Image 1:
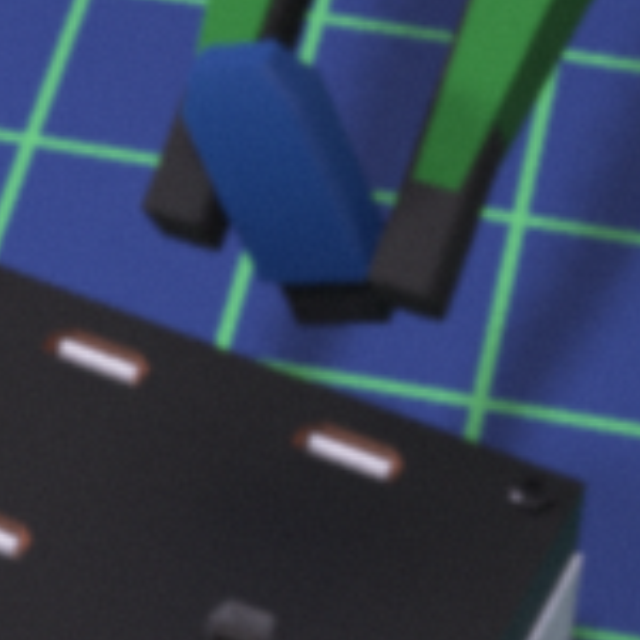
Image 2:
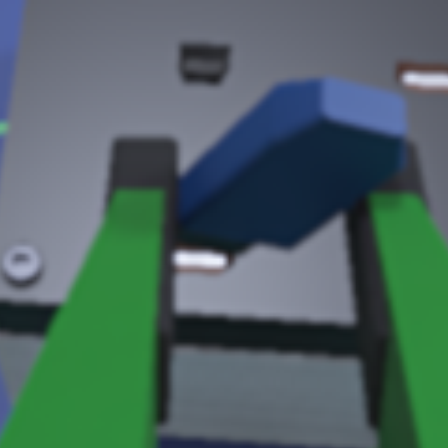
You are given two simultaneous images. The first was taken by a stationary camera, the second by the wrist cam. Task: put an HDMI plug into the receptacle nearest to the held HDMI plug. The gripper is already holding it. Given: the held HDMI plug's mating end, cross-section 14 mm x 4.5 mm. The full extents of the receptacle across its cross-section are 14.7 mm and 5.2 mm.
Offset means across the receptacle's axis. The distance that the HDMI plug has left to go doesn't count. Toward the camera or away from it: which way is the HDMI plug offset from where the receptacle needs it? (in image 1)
Away
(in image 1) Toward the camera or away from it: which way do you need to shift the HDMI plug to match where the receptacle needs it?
Toward
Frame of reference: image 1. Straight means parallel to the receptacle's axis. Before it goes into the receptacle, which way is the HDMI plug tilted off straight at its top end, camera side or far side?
Far side
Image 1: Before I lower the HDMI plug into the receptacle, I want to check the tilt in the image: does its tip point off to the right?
Yes
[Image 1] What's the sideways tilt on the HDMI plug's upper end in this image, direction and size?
Left, 23°
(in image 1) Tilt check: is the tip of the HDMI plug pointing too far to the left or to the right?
right
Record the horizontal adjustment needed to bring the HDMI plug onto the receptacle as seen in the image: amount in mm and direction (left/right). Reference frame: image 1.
1.2 mm right
